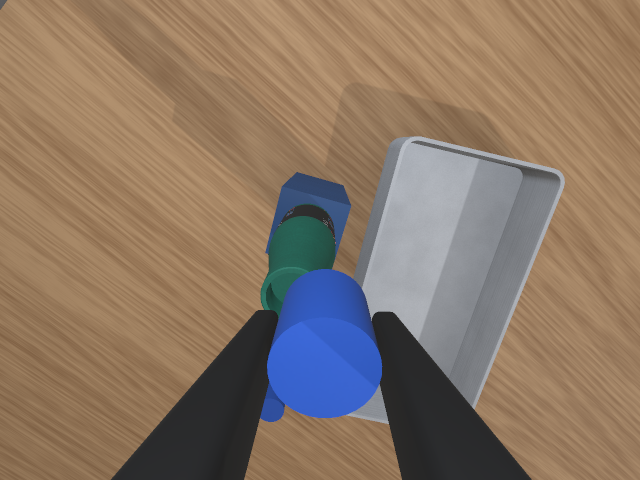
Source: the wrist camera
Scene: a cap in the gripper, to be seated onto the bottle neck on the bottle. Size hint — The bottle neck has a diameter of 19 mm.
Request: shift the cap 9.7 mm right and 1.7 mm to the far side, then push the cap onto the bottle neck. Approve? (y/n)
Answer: No. That move goes the wrong way. Shift the cap 9.7 mm left and 1.7 mm to the far side. Then slide it straight on.

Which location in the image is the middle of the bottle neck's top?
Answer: [292, 297]

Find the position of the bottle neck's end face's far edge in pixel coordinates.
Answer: [289, 326]

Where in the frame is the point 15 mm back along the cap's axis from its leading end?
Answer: [324, 336]

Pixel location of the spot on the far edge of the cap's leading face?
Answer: [320, 345]

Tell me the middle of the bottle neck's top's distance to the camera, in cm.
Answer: 10.9 cm

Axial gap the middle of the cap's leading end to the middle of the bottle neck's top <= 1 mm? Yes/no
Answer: no

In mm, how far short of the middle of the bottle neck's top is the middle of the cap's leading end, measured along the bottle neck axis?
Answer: 8.1 mm

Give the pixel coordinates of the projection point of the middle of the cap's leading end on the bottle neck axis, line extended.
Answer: [289, 309]

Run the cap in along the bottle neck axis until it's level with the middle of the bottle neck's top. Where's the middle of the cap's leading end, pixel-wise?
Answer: [325, 296]
